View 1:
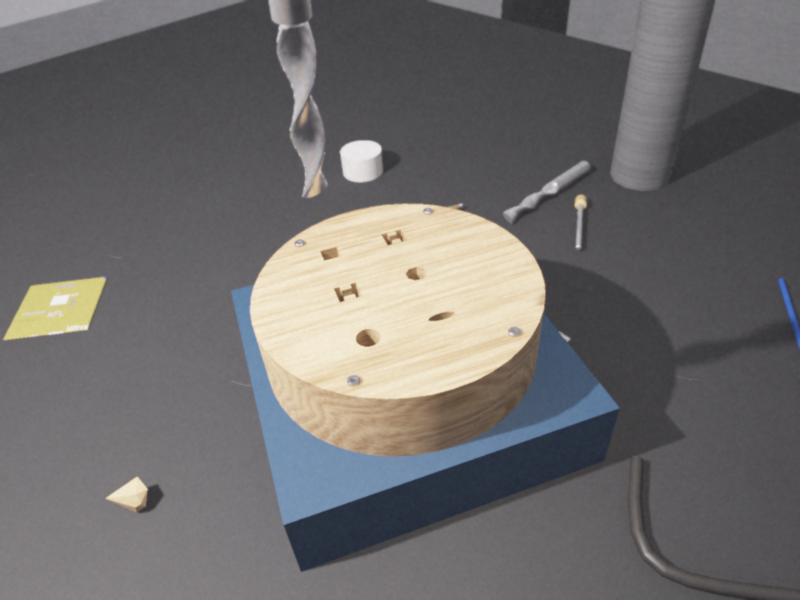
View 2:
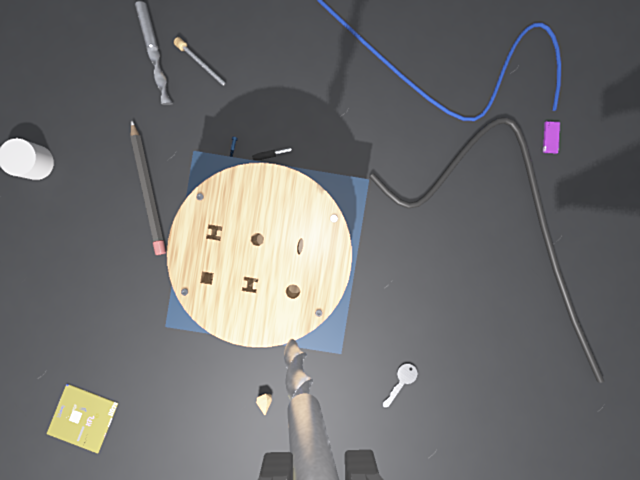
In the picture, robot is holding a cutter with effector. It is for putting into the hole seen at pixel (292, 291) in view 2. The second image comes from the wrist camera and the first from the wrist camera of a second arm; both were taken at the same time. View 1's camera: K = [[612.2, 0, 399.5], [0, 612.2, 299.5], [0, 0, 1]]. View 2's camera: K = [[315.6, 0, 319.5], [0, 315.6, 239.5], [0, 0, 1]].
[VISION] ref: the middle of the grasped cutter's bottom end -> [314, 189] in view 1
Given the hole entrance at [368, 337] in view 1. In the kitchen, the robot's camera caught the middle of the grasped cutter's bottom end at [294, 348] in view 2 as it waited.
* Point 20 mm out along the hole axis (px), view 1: [364, 306]

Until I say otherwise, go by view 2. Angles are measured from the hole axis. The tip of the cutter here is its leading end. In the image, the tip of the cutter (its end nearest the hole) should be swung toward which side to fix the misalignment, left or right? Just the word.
right

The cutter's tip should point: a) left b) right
b
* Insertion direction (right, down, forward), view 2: [-0.02, 0.00, 1.00]
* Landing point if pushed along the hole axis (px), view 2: [301, 310]

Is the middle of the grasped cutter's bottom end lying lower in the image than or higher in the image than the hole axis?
Lower

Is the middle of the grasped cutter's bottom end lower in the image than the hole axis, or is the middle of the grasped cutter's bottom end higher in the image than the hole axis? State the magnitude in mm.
15 mm lower
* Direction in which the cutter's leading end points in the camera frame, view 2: [-0.14, -0.01, 0.99]
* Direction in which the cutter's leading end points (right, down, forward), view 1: [0.00, 0.67, 0.74]
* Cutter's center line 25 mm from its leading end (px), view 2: [297, 366]
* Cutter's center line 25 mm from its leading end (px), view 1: [306, 129]
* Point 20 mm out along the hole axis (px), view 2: [291, 295]

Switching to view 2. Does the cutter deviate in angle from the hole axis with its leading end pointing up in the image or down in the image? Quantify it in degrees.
0 degrees
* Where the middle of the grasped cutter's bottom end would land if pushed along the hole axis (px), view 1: [344, 359]
